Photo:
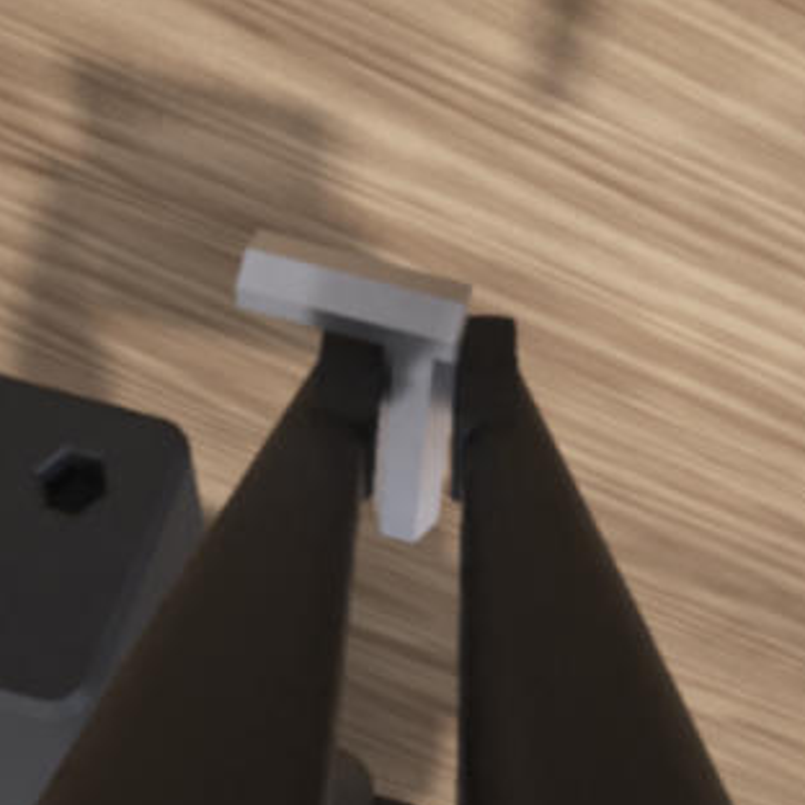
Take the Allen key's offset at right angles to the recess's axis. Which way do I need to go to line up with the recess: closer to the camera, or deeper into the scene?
Deeper into the scene.

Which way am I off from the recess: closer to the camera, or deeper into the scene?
Closer to the camera.

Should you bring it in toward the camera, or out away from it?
Out away from it

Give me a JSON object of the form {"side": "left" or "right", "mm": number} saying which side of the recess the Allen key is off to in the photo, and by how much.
{"side": "right", "mm": 28.9}

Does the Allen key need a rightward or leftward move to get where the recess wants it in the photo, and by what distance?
Leftward, 28.9 mm

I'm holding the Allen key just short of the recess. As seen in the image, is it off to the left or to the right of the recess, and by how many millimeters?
To the right, 28.9 mm
